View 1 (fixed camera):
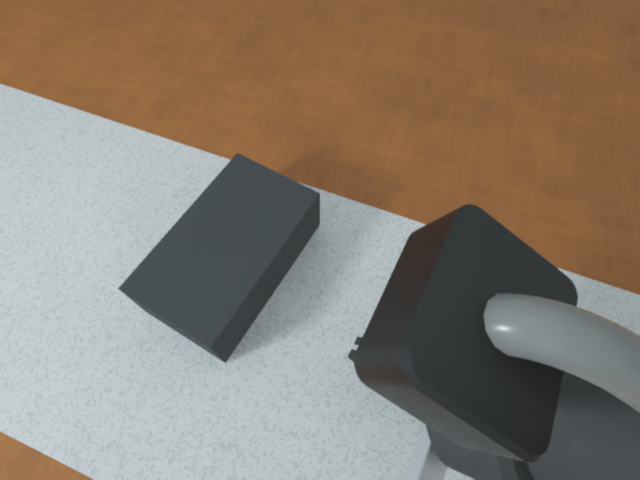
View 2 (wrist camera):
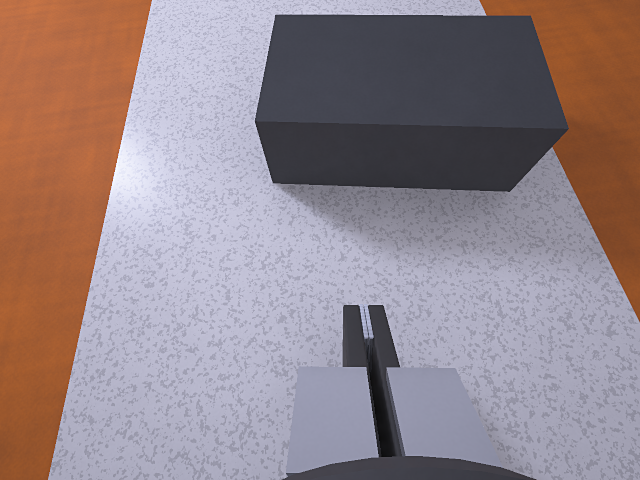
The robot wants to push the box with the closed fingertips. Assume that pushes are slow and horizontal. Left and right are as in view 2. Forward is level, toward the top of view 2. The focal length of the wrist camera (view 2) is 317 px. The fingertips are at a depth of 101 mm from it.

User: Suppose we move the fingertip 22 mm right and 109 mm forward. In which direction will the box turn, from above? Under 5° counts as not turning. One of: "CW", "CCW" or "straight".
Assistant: straight
